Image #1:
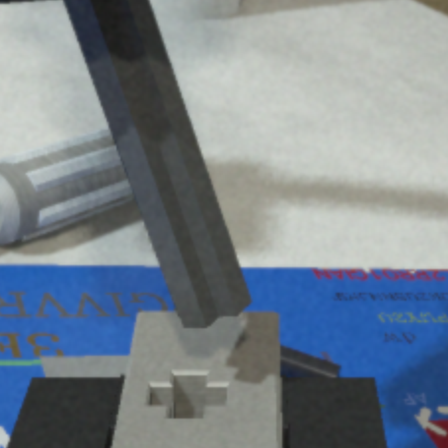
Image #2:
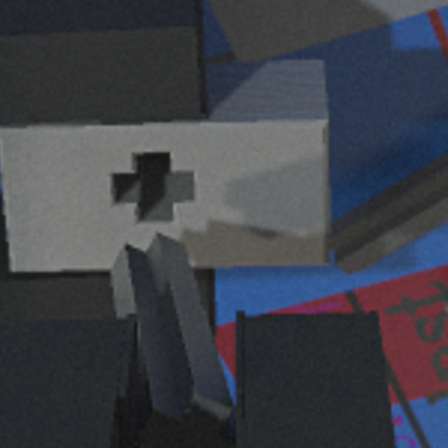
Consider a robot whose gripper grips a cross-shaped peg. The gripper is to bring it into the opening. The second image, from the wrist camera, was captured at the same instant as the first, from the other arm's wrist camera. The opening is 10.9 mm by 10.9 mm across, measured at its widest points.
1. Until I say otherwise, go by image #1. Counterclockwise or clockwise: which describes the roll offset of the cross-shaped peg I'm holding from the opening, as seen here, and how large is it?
Clockwise, 30.1°.
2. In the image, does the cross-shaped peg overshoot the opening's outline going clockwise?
Yes.
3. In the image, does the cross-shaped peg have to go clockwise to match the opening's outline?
No.
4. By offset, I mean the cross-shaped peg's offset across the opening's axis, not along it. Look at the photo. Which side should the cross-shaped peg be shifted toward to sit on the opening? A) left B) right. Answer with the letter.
A
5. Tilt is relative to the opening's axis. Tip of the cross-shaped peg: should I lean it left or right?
Left.
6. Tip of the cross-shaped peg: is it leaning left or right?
Right.
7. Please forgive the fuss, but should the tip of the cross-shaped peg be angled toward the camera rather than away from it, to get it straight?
No
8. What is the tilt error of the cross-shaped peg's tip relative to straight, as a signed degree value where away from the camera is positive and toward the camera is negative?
-8.4°
